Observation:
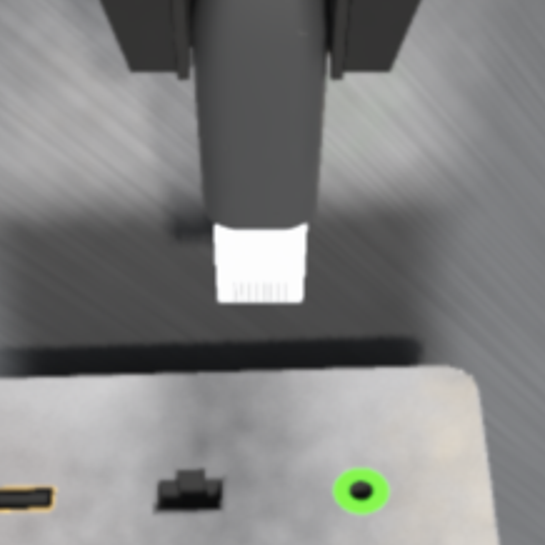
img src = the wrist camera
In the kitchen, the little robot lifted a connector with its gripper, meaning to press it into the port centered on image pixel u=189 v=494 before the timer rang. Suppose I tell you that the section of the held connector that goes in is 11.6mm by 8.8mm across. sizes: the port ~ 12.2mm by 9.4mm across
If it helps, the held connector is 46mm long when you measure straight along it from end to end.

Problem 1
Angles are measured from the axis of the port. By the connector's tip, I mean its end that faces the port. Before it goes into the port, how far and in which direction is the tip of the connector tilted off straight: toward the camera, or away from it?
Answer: 4° away from the camera

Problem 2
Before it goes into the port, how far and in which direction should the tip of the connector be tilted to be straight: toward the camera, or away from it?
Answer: 4° toward the camera

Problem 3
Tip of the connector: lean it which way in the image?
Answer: Right

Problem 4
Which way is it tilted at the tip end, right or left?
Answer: left

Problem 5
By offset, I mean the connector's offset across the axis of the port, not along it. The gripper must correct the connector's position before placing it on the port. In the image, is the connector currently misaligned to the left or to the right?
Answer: To the right

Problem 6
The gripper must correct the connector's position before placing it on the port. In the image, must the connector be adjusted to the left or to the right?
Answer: To the left

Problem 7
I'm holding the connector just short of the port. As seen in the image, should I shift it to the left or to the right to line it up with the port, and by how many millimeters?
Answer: To the left, 16 mm
